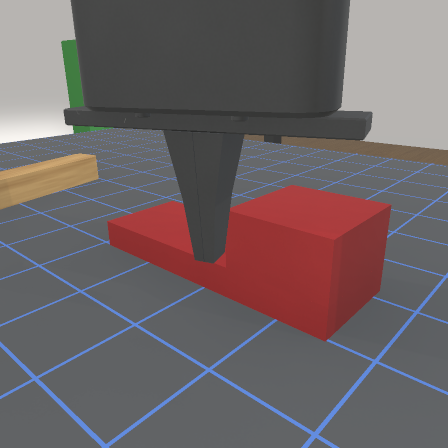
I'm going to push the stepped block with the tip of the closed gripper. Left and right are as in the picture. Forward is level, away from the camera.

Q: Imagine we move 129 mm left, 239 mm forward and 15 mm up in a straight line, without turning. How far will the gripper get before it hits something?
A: All the way
